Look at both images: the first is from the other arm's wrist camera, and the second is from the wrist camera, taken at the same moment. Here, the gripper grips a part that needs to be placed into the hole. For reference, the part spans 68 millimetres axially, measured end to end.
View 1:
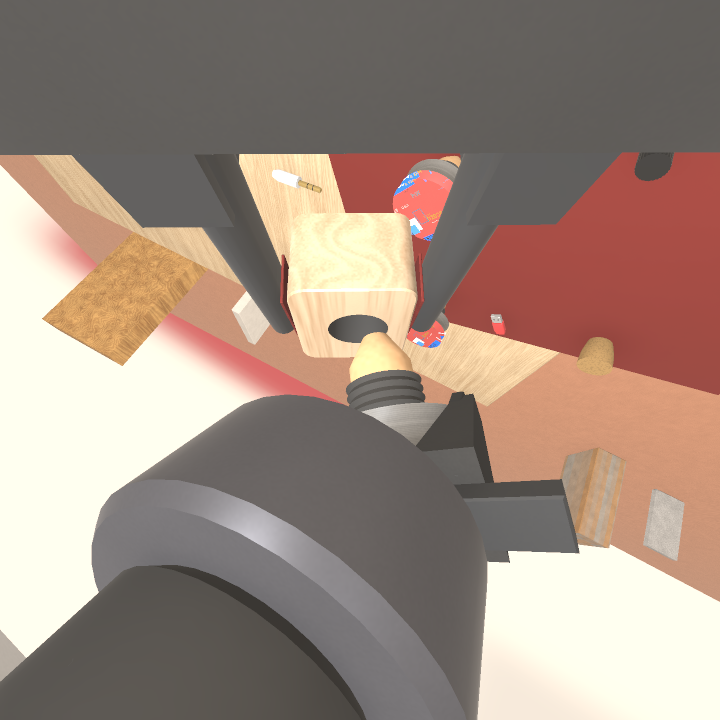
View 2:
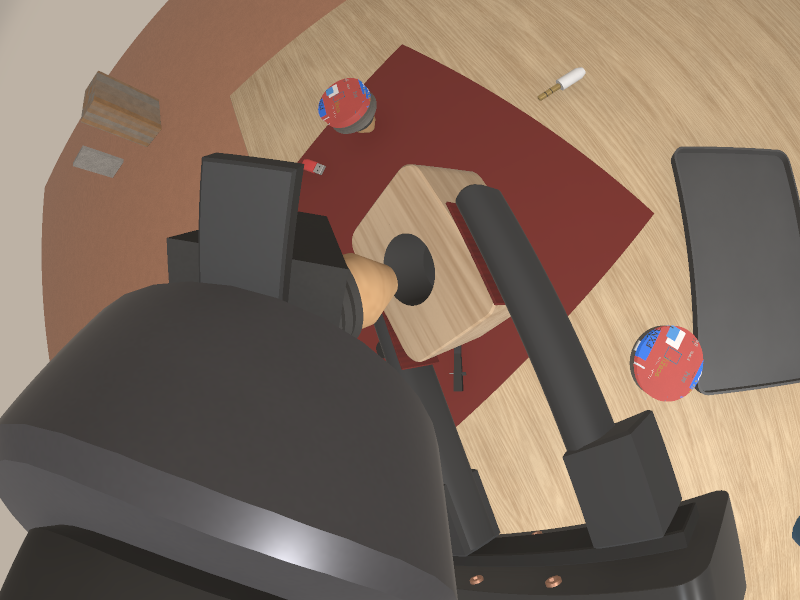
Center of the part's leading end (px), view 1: [375, 339]
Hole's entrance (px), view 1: [358, 329]
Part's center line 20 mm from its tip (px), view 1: [382, 378]
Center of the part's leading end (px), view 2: [387, 280]
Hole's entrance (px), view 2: [407, 269]
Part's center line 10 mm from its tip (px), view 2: [366, 286]
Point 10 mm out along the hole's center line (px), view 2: [388, 273]
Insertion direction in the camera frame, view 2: [0.73, -0.18, 0.67]
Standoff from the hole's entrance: 4 mm
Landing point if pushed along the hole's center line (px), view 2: [395, 278]
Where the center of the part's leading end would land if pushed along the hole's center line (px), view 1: [375, 330]

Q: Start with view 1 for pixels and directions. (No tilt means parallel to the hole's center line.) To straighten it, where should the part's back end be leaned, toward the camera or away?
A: It should be leaned away from the camera.

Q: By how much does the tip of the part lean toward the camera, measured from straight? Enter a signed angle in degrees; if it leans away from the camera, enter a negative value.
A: -3°

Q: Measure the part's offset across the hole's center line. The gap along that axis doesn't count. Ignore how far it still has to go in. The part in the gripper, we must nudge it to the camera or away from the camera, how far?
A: To the camera, 1 mm.

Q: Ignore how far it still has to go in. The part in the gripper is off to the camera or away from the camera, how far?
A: Away from the camera, 1 mm.

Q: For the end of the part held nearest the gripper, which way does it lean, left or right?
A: right

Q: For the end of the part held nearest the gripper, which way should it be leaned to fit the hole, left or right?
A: left

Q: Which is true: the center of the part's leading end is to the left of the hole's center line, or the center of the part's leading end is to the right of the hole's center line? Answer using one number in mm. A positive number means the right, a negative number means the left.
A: 8

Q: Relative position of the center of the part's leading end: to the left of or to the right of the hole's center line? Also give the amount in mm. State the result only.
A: 8 mm right
